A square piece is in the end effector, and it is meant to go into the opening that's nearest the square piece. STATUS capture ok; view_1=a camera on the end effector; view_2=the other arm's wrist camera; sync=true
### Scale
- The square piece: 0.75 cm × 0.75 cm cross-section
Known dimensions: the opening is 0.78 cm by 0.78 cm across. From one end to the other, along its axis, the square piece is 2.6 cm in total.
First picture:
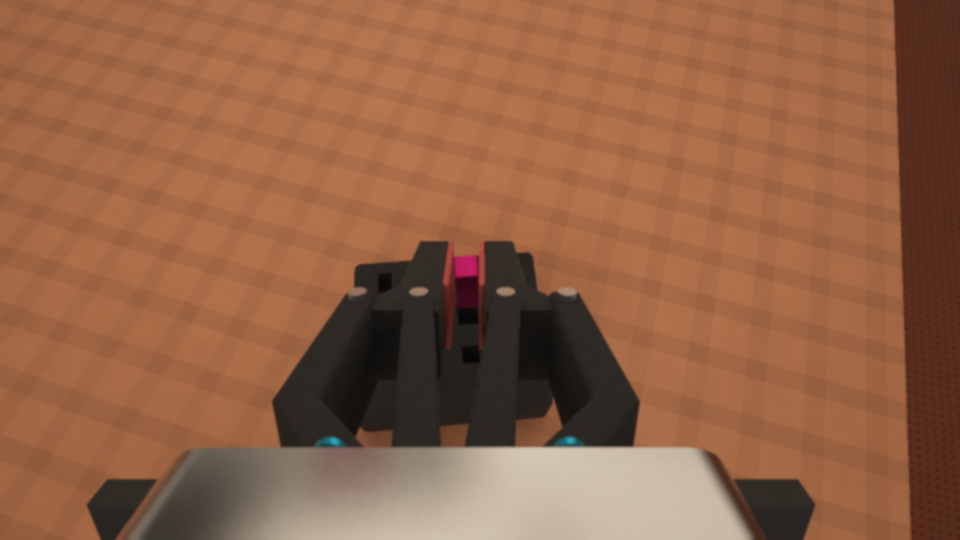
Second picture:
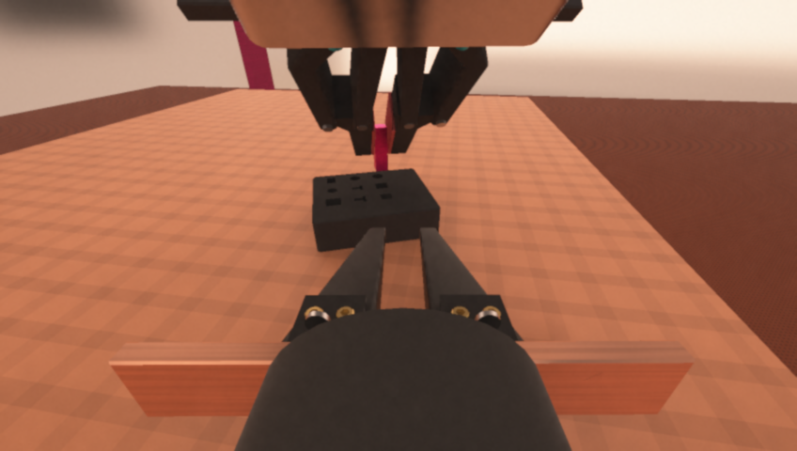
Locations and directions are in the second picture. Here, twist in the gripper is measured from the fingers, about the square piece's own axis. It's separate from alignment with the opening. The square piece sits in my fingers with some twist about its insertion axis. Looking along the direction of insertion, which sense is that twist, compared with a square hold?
Counterclockwise
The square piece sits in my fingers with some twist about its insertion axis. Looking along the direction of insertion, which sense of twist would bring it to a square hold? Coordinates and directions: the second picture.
Clockwise
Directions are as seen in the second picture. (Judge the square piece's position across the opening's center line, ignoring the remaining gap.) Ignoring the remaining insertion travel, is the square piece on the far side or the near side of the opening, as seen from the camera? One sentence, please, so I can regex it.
It is on the far side.
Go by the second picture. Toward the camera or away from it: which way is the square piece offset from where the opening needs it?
Away
